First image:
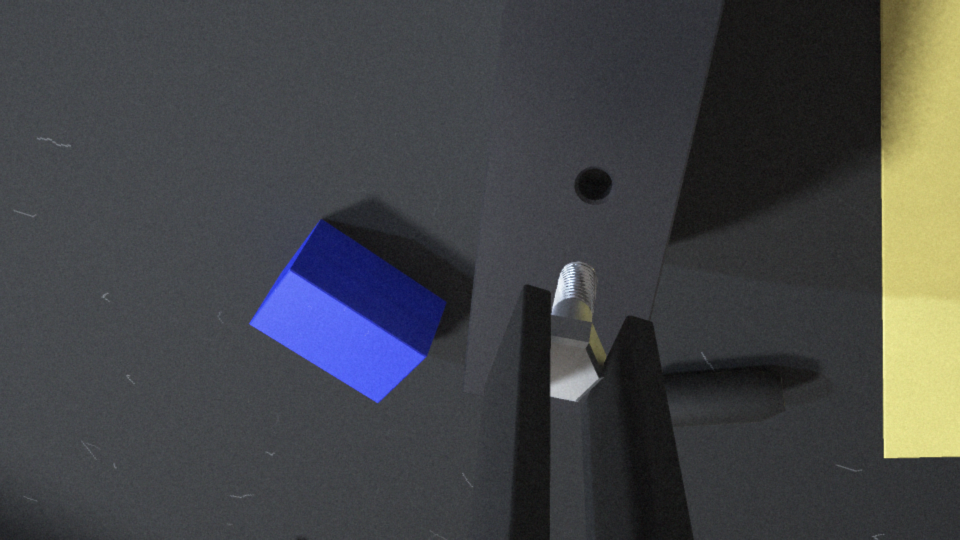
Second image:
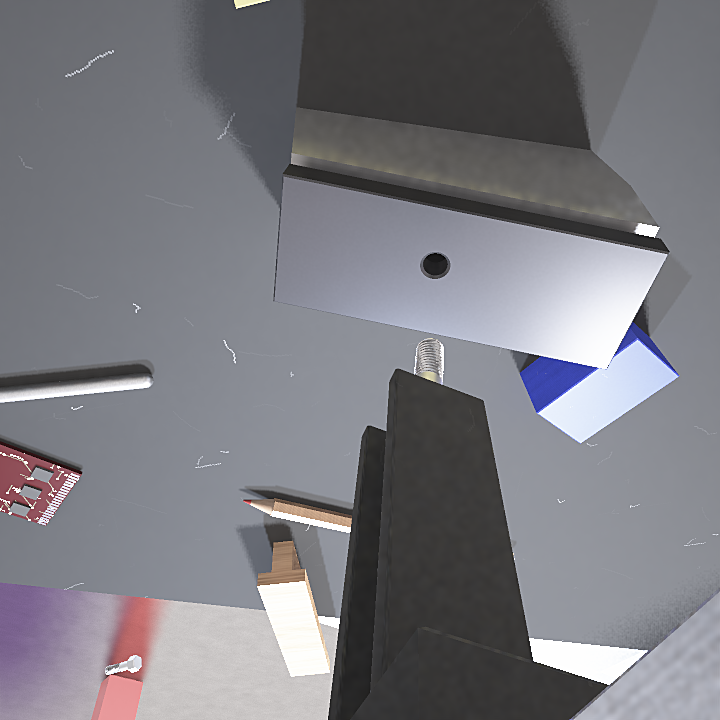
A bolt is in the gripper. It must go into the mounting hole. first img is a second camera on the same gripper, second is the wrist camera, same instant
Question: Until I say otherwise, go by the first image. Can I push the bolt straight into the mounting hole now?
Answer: Yes. It's lined up and straight, so guide it straight in.
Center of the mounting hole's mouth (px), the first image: [594, 185]
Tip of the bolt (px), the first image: [578, 277]
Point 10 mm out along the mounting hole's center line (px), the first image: [590, 209]
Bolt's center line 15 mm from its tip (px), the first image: [567, 338]
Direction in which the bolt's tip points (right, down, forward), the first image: [0.19, -0.45, 0.87]
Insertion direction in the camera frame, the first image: [0.19, -0.46, 0.87]
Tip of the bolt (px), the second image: [430, 348]
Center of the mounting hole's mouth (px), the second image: [435, 265]
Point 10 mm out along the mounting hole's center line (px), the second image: [433, 287]
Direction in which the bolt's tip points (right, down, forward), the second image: [0.14, -0.59, 0.79]
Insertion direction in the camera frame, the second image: [0.13, -0.59, 0.79]
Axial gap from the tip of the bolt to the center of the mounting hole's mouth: 32 mm
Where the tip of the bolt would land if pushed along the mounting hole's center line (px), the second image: [435, 265]
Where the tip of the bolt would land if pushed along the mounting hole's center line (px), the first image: [594, 185]
